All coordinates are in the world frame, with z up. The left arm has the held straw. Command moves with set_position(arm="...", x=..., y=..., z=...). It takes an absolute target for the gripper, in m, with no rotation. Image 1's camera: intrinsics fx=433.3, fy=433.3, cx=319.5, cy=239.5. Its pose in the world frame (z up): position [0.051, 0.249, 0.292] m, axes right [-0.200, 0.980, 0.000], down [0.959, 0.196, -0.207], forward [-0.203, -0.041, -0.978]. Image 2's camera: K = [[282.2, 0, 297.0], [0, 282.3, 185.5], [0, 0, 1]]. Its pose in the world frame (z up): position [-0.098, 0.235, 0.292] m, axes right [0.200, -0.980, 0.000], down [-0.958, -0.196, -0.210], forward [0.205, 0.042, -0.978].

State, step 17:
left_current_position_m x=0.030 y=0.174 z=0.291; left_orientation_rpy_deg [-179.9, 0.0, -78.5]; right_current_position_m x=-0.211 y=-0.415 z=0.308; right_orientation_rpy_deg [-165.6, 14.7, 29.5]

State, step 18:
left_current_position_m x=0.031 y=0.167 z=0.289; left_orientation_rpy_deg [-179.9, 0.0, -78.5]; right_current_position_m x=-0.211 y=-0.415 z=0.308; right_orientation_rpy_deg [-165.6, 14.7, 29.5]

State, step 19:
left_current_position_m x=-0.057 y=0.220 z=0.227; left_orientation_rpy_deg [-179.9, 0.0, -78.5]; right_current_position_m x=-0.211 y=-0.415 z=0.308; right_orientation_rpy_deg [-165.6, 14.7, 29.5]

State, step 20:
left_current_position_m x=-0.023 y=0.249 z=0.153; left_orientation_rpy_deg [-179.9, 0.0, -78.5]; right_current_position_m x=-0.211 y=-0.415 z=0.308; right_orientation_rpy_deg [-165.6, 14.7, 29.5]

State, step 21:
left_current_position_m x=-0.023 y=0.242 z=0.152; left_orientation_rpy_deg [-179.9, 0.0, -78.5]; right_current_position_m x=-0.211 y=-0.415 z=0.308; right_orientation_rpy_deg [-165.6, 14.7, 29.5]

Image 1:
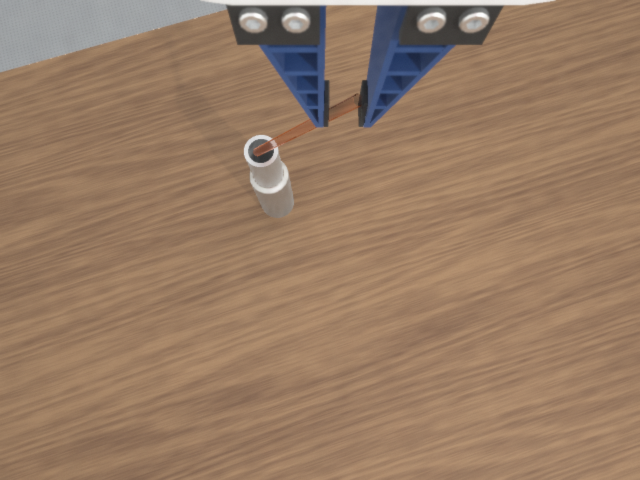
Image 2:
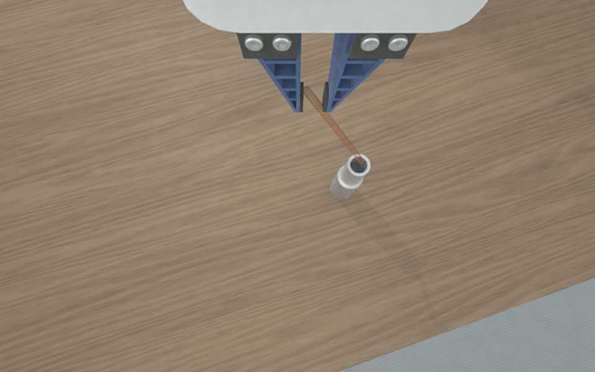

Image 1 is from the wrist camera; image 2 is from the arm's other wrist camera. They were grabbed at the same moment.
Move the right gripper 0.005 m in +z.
set_position(arm="right", x=-0.211, y=-0.415, z=0.313)
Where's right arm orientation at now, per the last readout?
[-165.6, 14.7, 29.5]
